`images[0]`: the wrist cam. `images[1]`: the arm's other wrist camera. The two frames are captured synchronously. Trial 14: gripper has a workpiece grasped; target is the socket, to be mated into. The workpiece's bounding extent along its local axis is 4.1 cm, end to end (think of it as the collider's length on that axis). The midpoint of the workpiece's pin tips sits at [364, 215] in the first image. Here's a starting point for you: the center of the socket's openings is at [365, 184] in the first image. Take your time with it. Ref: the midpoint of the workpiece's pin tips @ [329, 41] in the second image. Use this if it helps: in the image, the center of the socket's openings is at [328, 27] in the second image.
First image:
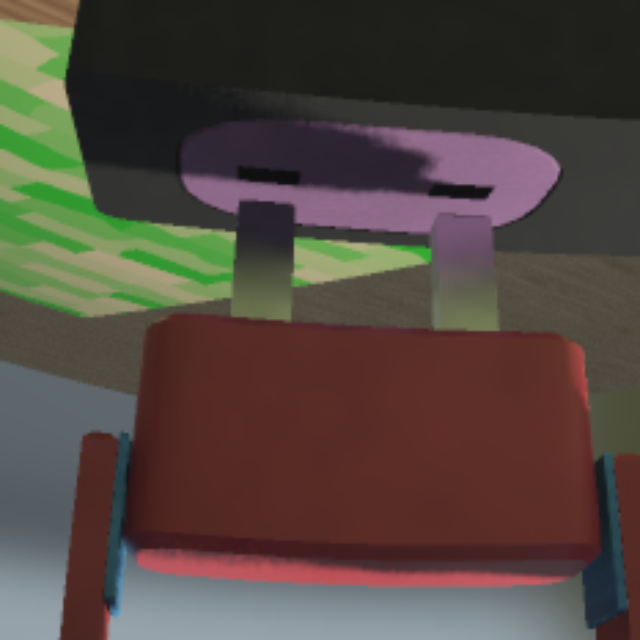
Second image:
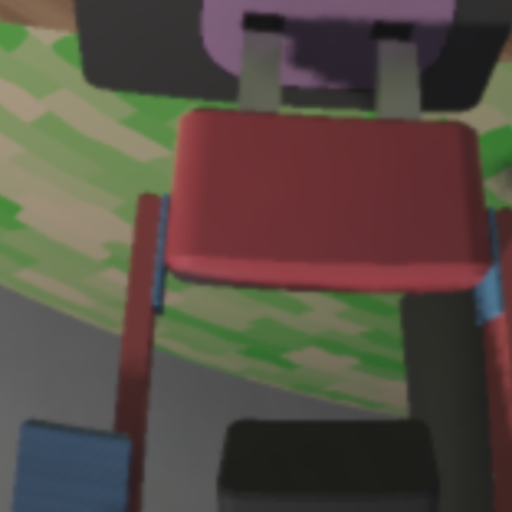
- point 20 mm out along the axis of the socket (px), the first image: [358, 356]
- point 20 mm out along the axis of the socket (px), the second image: [333, 122]
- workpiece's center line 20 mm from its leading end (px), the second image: [329, 152]
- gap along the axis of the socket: 3.6 mm
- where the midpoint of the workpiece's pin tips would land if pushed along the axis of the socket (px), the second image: [328, 25]
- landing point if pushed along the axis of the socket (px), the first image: [365, 185]

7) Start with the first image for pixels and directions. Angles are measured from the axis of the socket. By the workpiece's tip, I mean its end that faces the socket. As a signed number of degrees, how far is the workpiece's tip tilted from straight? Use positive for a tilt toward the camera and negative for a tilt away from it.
-11°

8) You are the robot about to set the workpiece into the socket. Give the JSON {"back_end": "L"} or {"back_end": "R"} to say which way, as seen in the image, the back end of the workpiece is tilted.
{"back_end": "R"}

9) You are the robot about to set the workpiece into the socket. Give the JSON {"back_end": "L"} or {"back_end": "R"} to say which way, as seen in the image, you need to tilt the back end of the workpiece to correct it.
{"back_end": "L"}

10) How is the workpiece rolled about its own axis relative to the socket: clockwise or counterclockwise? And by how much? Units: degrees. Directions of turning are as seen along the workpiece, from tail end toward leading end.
0°
